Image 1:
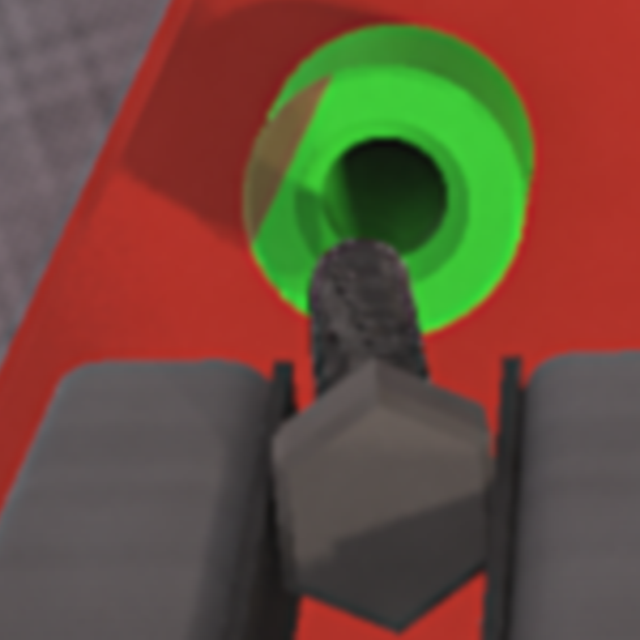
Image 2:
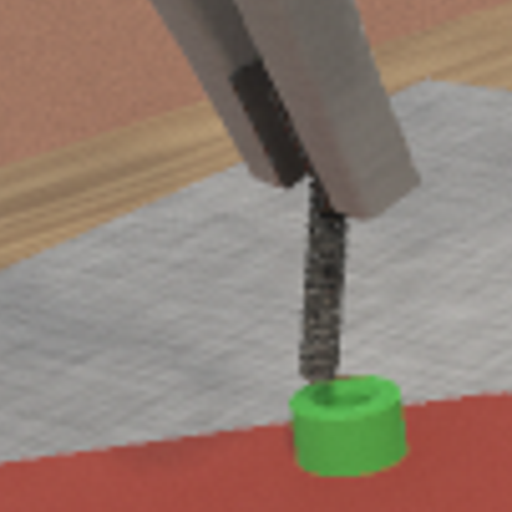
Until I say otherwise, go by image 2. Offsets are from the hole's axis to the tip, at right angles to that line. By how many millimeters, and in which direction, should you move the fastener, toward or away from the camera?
0.8 mm away from the camera
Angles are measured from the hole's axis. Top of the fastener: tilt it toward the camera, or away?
Away
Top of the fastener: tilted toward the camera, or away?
Toward
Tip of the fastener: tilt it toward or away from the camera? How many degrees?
Toward, 4°
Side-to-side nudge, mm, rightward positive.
3.0 mm
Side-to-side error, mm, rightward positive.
-3.0 mm
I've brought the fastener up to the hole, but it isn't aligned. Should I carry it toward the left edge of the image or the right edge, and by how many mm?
The right edge, 3.0 mm
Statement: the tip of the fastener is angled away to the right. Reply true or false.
false
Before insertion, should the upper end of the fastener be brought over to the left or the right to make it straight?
left
